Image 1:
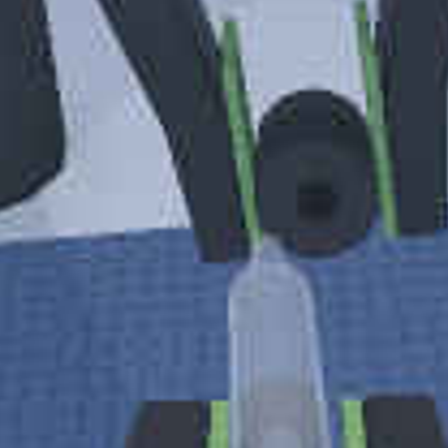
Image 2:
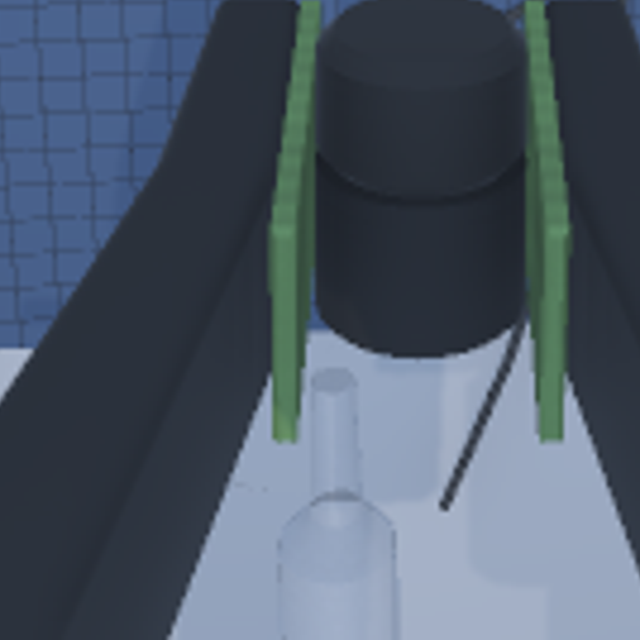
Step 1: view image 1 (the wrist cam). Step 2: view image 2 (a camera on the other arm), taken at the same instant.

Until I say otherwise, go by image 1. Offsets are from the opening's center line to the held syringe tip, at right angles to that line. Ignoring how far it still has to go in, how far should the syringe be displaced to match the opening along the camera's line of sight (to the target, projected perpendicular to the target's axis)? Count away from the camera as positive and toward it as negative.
-3 mm
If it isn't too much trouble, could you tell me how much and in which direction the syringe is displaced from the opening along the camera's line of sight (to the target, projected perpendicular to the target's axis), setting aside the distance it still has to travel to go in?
3 mm away from the camera
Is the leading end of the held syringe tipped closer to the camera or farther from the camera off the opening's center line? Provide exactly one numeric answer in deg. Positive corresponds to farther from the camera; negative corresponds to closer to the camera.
0
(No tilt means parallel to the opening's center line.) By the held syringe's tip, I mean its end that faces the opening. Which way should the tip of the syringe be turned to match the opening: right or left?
Right
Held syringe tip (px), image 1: [266, 247]
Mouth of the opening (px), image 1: [317, 200]
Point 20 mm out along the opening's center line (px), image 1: [322, 262]
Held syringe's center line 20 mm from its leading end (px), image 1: [271, 316]
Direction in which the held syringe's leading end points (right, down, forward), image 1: [-0.06, -0.25, 0.97]
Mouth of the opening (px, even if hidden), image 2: [419, 299]
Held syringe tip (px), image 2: [332, 379]
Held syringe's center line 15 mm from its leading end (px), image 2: [337, 543]
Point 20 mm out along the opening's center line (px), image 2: [417, 522]
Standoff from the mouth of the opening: 9 mm
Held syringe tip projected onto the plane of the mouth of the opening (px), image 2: [333, 284]
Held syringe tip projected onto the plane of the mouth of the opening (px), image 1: [267, 222]
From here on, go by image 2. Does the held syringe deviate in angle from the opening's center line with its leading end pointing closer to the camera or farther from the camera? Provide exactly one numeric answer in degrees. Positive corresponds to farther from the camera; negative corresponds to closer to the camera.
0
